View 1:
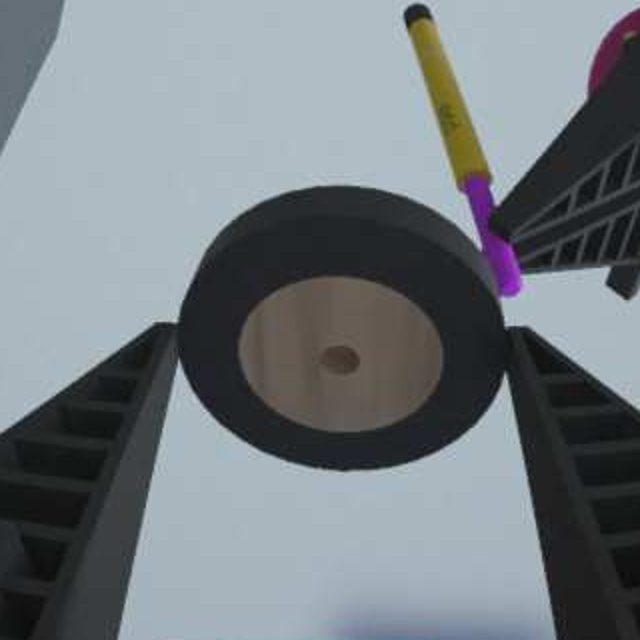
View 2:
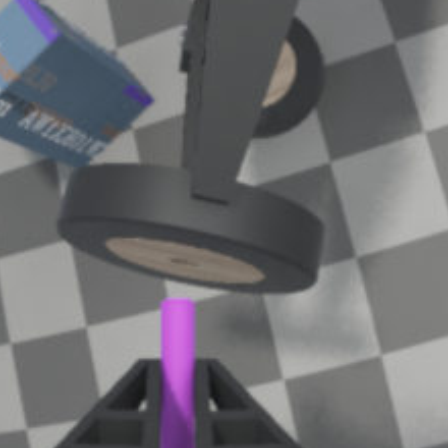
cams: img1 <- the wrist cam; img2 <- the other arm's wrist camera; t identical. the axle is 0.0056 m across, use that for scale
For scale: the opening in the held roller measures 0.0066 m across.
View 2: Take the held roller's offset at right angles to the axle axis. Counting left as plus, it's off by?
-1.2 mm

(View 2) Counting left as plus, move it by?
1.2 mm

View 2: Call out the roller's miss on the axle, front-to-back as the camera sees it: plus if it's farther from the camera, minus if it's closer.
+32.7 mm

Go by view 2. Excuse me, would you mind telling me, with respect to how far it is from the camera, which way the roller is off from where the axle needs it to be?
Too far from the camera

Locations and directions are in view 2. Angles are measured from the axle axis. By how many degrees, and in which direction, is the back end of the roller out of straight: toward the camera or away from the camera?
9°, away from the camera

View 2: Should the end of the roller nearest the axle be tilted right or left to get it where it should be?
right

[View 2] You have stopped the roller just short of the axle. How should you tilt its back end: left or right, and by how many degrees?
Left, 12°
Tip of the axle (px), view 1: [510, 290]
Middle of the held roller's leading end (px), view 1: [344, 321]
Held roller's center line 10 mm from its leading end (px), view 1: [340, 355]
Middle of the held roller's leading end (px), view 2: [184, 262]
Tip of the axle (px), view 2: [177, 298]
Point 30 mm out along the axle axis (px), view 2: [177, 121]
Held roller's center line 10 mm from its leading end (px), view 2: [194, 217]
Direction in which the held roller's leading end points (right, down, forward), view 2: [-0.21, 0.90, -0.38]
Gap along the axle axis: 7.1 mm
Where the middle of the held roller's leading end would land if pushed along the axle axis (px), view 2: [184, 296]
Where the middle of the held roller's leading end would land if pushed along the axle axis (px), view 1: [342, 292]
